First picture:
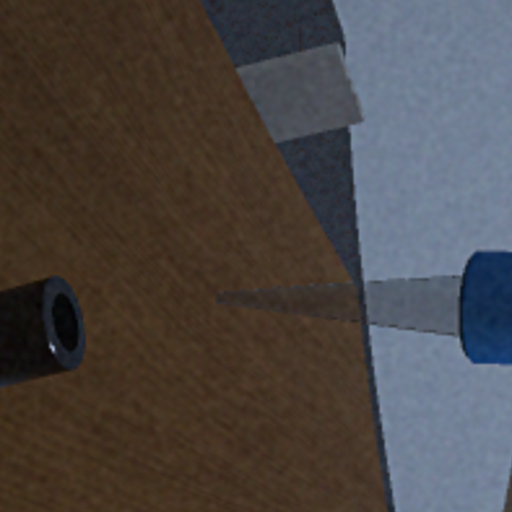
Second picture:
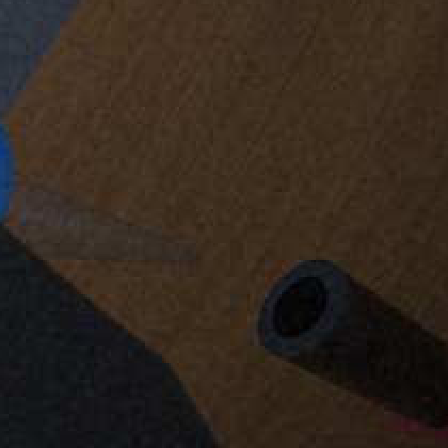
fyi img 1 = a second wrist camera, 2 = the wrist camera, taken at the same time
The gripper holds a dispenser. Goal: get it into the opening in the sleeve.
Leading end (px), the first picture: (218, 297)
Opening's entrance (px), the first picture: (65, 322)
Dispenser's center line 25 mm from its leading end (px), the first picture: (334, 301)
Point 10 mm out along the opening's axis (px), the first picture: (107, 311)
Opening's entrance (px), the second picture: (299, 307)
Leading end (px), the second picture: (195, 257)
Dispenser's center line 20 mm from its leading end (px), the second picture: (121, 242)
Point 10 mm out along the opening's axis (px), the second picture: (272, 290)
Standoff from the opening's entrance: 35.2 mm
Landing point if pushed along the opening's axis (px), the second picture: (304, 323)
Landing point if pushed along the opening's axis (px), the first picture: (61, 335)
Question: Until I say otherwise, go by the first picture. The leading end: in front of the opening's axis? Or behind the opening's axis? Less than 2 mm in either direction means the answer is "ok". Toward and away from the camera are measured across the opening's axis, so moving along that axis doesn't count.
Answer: In front
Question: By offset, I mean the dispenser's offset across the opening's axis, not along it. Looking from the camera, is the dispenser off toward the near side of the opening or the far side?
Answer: Near side
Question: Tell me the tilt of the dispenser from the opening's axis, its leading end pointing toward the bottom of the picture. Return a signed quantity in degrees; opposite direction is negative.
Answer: -12
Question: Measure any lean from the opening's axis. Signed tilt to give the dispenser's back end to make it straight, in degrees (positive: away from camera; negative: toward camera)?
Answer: +17°
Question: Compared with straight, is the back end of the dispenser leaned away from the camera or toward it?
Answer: Toward the camera
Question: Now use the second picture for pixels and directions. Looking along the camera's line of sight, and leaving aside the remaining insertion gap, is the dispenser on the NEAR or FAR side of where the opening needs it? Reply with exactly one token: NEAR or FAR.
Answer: NEAR
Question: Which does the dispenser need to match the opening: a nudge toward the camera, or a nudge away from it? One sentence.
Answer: It needs a nudge away from the camera.
